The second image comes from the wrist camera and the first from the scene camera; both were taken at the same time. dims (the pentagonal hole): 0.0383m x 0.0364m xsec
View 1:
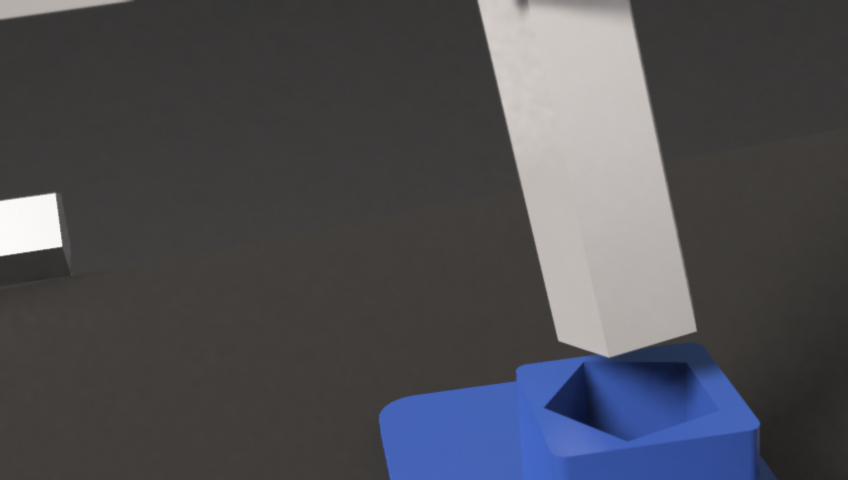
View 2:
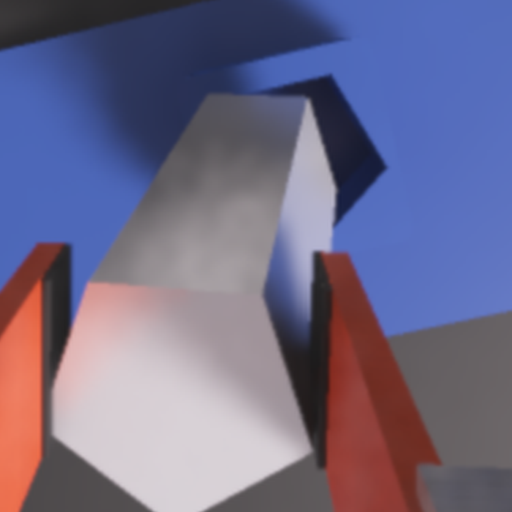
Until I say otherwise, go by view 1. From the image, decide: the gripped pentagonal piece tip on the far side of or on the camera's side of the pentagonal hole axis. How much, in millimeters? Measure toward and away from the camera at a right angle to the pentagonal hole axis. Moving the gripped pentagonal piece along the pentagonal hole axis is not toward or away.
8 mm to the far side
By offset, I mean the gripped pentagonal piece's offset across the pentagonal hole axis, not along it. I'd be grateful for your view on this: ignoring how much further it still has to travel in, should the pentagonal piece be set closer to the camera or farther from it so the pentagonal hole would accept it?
closer
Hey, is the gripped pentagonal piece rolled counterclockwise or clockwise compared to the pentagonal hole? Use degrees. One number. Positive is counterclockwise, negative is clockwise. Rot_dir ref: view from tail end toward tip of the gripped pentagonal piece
-15
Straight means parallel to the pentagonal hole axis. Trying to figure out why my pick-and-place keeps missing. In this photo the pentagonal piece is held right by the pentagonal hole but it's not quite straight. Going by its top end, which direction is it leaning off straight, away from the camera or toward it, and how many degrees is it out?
Away from the camera, 6°
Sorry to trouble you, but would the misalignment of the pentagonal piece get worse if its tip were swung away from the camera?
No
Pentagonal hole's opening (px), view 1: [631, 395]
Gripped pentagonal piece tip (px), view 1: [633, 327]
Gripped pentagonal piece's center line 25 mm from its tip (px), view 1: [609, 222]
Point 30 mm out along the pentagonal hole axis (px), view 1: [627, 272]
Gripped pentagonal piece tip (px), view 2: [256, 161]
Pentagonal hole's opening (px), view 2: [294, 159]
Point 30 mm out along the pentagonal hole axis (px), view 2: [301, 177]
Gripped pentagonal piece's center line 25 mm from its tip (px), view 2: [243, 199]
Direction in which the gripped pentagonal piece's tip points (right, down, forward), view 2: [0.18, -0.25, 0.95]
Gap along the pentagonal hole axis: 13 mm
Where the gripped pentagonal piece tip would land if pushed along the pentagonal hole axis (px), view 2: [255, 154]
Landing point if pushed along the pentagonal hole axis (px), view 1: [634, 377]
